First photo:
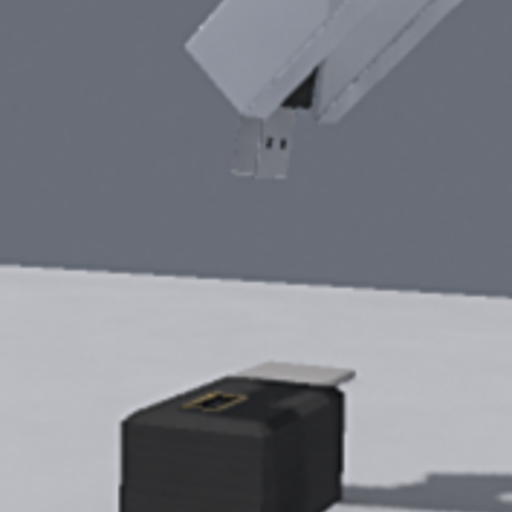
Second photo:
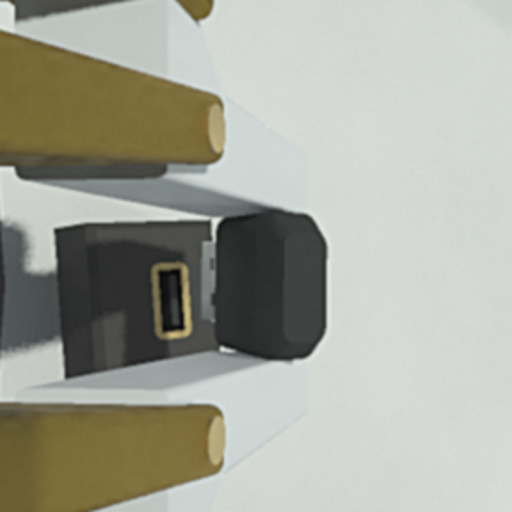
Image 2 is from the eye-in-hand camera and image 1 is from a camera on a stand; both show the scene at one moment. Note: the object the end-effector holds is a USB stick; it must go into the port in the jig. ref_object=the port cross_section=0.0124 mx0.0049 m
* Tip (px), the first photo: (258, 175)
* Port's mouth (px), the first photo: (216, 401)
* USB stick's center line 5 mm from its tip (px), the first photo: (263, 145)
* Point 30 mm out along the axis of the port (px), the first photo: (220, 229)
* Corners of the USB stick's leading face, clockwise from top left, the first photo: (230, 172), (262, 173), (286, 178), (255, 177)
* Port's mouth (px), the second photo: (171, 300)
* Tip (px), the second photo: (215, 280)
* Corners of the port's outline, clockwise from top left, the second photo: (157, 269), (181, 268), (185, 330), (161, 333)
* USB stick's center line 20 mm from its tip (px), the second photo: (259, 284)
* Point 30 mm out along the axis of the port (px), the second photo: (240, 302)
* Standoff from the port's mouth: 39.6 mm
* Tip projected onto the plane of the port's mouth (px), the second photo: (127, 281)
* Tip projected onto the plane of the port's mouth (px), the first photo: (252, 410)

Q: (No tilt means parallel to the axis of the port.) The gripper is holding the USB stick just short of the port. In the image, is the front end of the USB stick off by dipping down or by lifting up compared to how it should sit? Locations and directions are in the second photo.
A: up

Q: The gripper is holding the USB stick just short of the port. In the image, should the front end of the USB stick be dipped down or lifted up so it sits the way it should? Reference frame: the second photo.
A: down

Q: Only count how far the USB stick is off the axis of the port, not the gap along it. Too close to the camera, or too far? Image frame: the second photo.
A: Too close.

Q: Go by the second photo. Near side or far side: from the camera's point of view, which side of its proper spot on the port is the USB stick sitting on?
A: Near side

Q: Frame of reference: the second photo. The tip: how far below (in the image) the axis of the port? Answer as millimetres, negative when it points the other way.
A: -3.5

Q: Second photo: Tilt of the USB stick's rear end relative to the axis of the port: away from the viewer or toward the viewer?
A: Toward

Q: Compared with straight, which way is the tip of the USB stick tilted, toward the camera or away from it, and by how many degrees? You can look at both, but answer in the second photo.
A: Away from the camera, 7°

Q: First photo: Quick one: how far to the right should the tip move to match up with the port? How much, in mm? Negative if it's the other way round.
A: -6.1

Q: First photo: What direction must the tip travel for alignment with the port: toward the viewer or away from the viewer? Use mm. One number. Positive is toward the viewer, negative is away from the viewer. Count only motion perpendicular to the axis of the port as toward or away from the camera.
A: -7.1

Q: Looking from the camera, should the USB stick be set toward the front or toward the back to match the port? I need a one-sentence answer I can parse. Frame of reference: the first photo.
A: It should be set toward the back.
